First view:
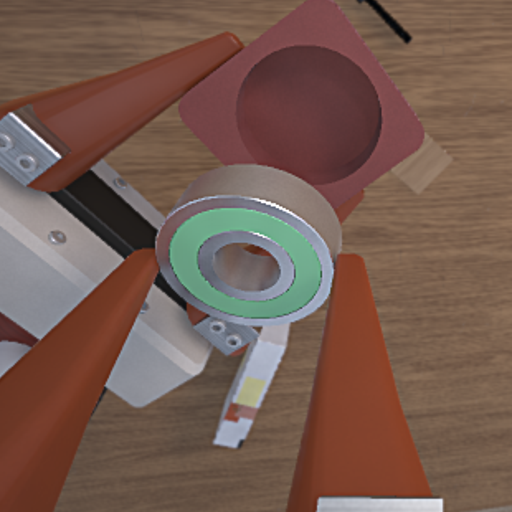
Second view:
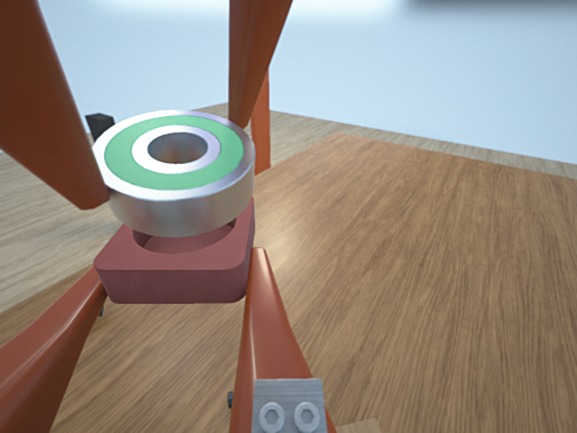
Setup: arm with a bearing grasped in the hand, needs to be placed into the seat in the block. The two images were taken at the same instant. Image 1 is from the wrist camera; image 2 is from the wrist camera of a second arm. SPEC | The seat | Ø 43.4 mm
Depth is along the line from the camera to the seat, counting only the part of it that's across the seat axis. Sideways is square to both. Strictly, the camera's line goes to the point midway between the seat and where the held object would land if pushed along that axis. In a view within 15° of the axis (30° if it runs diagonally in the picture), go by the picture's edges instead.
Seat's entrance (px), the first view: (310, 118)
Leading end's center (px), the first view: (261, 233)
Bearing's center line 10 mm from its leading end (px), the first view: (250, 258)
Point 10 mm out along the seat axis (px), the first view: (308, 127)
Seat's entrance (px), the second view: (186, 221)
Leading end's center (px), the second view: (185, 183)
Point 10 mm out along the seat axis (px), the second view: (182, 201)
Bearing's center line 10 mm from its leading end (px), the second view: (180, 157)
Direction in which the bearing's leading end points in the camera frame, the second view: [-0.13, 0.68, 0.72]
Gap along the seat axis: 30 mm
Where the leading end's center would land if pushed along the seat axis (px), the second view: (199, 257)
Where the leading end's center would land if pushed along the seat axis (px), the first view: (275, 190)

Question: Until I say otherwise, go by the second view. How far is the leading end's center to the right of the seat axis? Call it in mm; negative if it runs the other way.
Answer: 2

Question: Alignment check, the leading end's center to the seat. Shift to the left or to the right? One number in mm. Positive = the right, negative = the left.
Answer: -2

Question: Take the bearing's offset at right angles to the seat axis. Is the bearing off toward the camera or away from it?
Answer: toward

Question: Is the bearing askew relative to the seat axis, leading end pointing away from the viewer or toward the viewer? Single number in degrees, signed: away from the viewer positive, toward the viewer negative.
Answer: 15

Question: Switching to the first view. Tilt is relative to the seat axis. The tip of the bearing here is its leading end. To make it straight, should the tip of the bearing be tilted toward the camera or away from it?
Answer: The tip should be tilted 15° away from the camera.

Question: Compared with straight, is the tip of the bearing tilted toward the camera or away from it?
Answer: The tip is tilted 15° toward the camera.
